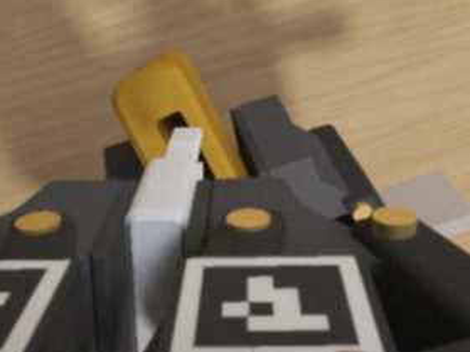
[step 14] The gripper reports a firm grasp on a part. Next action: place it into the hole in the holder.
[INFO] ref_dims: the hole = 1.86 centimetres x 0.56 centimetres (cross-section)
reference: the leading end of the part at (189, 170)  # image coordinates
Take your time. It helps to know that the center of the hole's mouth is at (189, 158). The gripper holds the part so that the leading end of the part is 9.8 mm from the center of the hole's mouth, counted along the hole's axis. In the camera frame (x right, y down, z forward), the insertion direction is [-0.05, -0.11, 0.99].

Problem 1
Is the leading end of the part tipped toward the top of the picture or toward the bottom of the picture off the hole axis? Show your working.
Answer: Leading end at (189, 170)
30 mm back along its center line: (170, 248)
If it were straight, that would be at (181, 221)
The difference has a component of 27.3 px toward the bottom of the picture
At about 7.13 px/mm, that's 27.3 / 7.13 = 3.8 mm
Its tail end leans asin(3.8 / 30) = 7° that way, so its leading end points toward the top of the picture
So: Up
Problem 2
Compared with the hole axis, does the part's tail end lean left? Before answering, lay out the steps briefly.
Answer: Leading end at (189, 170)
30 mm back along its center line: (170, 248)
If it were straight, that would be at (181, 221)
The difference has a component of 11.1 px left
At about 7.37 px/mm, that's 11.1 / 7.37 = 1.5 mm
Its tail end leans asin(1.5 / 30) = 3° that way, so its leading end points right
So: Yes
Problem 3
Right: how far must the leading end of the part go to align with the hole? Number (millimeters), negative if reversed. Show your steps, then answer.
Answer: Leading end at (189, 170), hole at (189, 158)
Gap along the axis ≈ 9.8 mm
Pushed straight in, it lands at (191, 159)
Its miss has a component of 1.5 px right
Scale that way ≈ 5.22 px/mm
Offset = 1.5 / 5.22 = 0.3 mm
So: -0.3
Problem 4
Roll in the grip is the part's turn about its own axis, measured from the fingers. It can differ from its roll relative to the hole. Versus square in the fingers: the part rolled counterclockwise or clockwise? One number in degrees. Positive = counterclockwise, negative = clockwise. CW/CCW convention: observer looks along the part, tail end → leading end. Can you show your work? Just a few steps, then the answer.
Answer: Across its leading end, its midline runs from (176, 171) to (202, 170)
Square in the fingers, that would run from (176, 171) to (202, 170)
So it's rolled about 0°
So: 0
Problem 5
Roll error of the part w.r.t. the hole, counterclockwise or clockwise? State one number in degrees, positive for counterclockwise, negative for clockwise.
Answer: -26
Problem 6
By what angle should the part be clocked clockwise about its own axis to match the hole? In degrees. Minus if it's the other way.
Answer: -26
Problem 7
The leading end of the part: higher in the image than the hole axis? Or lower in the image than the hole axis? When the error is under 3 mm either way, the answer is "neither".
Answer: neither
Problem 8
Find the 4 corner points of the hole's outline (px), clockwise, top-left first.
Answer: (153, 122), (179, 108), (224, 193), (198, 206)
